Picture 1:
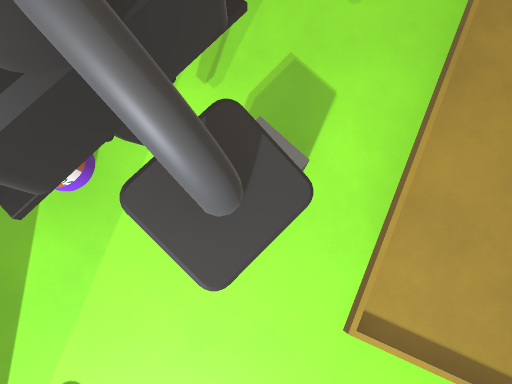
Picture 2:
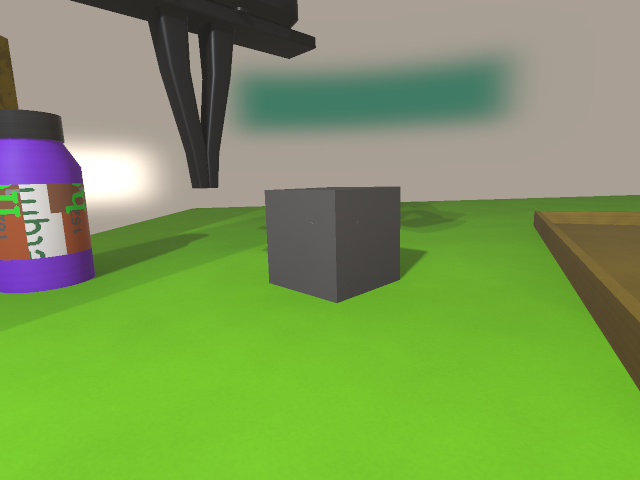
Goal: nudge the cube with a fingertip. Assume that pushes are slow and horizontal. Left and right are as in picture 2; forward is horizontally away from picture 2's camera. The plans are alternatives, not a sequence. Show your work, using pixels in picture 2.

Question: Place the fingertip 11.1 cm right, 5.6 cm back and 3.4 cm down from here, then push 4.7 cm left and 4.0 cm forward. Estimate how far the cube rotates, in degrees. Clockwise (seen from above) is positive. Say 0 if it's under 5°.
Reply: Center of mass: [333, 235]
Path: [495, 285] to [346, 262]
The line of the push goes through the center of mass.
That leaves almost no lever to turn it.
Answer: 0

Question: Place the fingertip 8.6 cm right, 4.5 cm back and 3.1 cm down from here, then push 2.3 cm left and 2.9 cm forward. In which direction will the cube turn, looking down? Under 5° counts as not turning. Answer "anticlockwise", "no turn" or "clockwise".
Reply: Center of mass: [333, 235]
Path: [410, 271] to [341, 256]
The line of the push goes through the center of mass.
That leaves almost no lever to turn it.
Answer: no turn

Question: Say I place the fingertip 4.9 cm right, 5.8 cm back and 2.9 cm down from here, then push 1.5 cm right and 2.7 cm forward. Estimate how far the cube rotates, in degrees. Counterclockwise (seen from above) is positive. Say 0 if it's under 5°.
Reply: Center of mass: [333, 235]
Path: [307, 278] to [346, 259]
Looking along the push, its line passes 1.3 cm right of the center of mass.
Pushing on the right turns it counterclockwise.
Answer: 24

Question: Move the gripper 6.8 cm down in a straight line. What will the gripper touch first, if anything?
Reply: Path of the gripper's tip: [205, 188] to [215, 325]
Height above the table: 4.3 cm to -2.5 cm
After 4.4 cm, a finger hits the table at [215, 280].
Answer: The table

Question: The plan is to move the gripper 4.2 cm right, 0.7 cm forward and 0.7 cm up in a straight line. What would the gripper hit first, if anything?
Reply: Path of the gripper's tip: [205, 188] to [294, 170]
Height above the table: 4.3 cm to 5.1 cm
Nothing is in the way.
Answer: Nothing
